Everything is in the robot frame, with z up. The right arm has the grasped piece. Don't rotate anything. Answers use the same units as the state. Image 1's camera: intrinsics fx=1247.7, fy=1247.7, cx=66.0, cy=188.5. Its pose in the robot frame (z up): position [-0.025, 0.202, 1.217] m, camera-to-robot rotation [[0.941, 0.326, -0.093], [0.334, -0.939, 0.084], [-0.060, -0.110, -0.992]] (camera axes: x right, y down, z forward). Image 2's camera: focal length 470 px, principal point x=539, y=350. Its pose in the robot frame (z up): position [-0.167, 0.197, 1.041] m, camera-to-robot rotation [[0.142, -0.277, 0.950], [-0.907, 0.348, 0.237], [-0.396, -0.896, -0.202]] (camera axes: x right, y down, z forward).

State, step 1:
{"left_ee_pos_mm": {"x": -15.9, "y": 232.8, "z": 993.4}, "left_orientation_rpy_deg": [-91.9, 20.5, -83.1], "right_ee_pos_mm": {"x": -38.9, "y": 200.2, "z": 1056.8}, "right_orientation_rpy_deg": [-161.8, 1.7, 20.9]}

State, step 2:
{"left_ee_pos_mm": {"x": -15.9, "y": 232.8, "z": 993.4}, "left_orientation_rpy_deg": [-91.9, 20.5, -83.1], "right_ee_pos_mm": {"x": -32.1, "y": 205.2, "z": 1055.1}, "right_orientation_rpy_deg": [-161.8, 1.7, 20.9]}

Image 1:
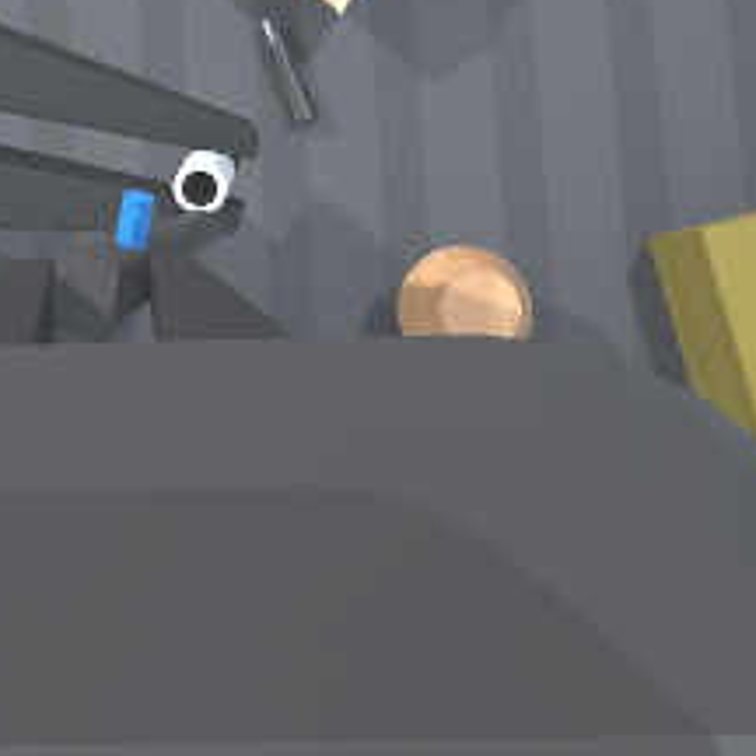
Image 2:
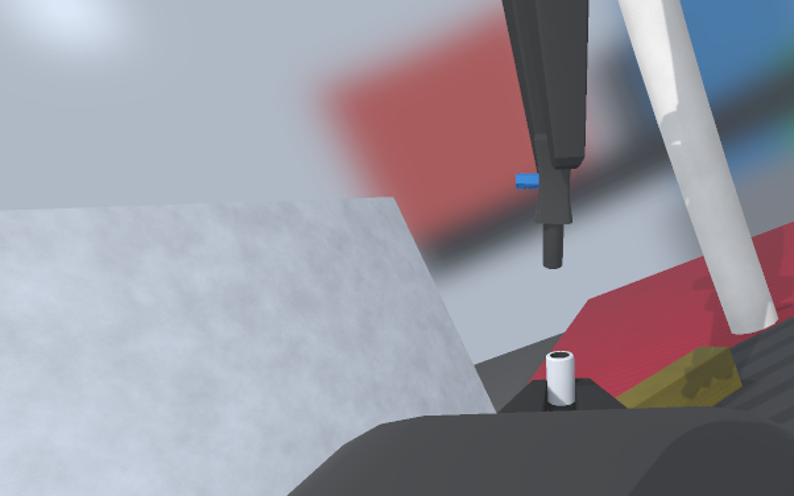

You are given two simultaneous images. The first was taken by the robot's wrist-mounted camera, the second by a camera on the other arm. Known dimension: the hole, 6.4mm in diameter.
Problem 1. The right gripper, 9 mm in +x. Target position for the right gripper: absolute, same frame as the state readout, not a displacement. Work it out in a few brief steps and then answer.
Now at {"x": -32.1, "y": 205.2, "z": 1055.1}
Move by {"x": 9.0, "y": 0.0, "z": 0.0}
x: -32.1 + 9.0 = -23.1
y: 205.2 + 0.0 = 205.2
z: 1055.1 + 0.0 = 1055.1
Answer: {"x": -23.1, "y": 205.2, "z": 1055.1}
